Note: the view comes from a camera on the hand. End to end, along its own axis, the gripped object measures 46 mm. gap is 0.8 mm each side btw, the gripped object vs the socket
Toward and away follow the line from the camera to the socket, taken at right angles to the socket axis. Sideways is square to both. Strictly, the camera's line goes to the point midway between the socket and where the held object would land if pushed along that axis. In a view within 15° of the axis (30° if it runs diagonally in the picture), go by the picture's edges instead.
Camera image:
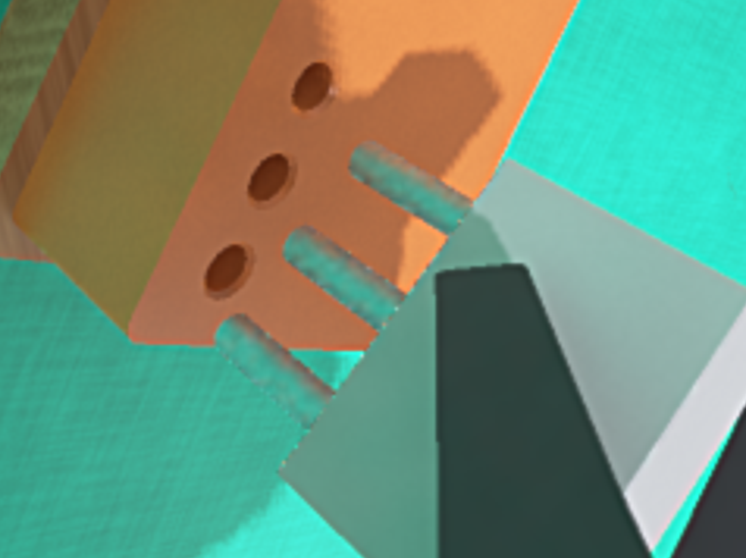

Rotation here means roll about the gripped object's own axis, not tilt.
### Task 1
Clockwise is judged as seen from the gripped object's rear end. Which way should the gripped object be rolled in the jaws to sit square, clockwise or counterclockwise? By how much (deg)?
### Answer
clockwise, 22°
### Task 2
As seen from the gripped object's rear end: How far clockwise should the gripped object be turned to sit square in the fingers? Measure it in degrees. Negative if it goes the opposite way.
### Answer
+22
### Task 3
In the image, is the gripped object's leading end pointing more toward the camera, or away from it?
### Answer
away
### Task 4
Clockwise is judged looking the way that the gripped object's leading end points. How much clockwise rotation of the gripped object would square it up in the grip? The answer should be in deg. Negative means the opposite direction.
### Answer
+22
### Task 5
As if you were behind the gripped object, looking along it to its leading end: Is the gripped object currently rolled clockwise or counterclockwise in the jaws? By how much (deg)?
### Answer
counterclockwise, 22°
